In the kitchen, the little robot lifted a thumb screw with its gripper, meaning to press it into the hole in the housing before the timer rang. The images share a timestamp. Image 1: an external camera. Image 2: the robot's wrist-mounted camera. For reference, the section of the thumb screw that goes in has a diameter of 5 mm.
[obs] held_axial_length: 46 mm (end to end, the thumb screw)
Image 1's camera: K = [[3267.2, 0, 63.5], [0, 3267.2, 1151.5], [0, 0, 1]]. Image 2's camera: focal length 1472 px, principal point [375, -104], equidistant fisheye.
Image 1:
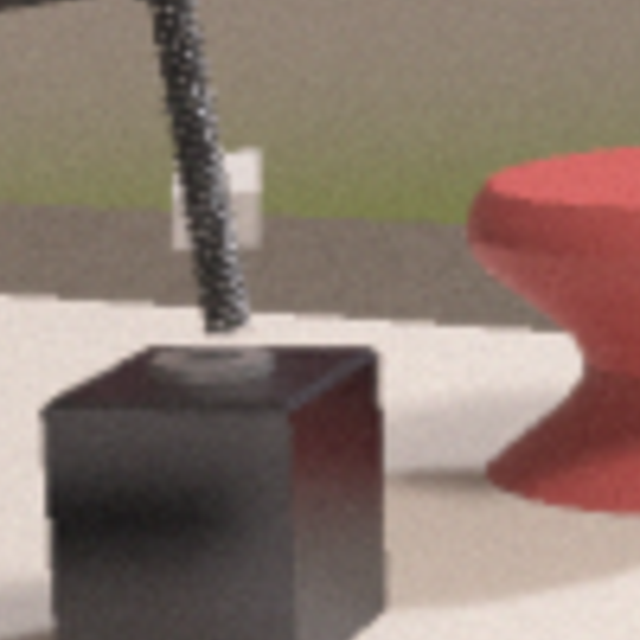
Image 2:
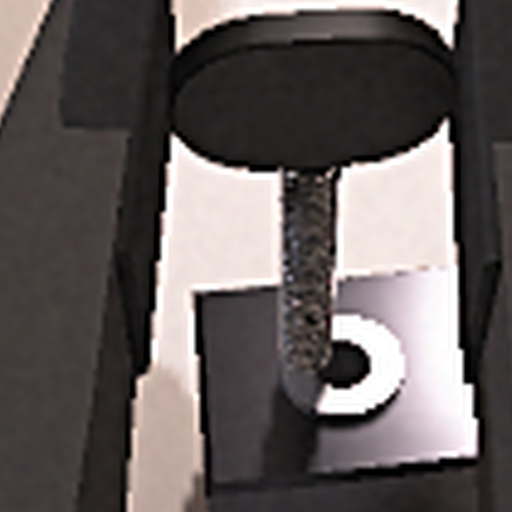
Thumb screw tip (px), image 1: [229, 331]
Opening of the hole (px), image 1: [211, 356]
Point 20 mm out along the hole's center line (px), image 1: [201, 134]
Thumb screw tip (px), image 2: [306, 351]
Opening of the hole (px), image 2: [342, 363]
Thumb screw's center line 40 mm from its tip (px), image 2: [313, 79]
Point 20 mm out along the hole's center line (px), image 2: [336, 226]
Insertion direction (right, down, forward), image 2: [0.01, 0.80, 0.59]
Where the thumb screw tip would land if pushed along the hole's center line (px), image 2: [306, 361]
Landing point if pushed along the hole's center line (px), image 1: [229, 349]
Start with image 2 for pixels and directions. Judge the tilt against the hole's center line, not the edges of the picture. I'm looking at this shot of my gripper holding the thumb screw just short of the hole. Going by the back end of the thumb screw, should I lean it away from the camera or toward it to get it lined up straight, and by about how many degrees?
Away from the camera, 7.0°
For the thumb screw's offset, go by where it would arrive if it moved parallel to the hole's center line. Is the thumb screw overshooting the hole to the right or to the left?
left
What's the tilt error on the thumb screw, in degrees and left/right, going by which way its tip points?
2.9° left
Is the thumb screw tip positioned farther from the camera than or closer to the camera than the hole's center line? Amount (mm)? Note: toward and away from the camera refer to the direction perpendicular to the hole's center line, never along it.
Farther, 0.5 mm
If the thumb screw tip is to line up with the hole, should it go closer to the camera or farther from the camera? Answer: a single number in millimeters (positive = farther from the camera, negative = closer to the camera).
-0.5
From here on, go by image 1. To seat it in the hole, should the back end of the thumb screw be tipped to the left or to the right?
right
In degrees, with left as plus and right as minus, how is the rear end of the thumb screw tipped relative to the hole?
+7.6°
